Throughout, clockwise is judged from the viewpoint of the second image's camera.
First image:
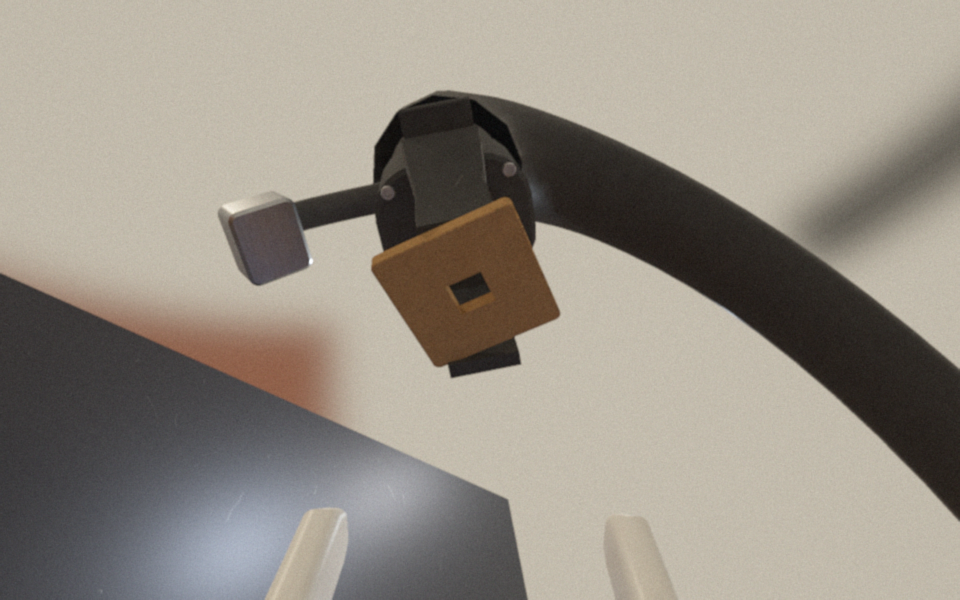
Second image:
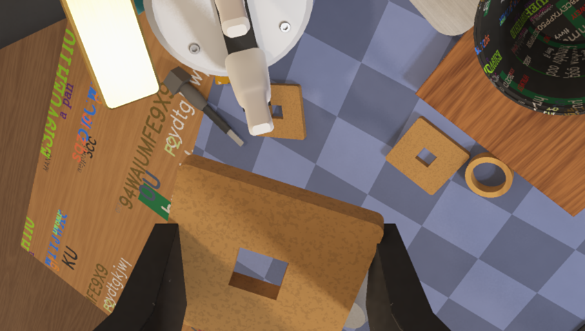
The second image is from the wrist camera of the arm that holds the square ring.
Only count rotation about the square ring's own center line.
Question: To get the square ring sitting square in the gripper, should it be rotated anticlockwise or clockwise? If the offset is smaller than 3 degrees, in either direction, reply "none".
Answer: anticlockwise
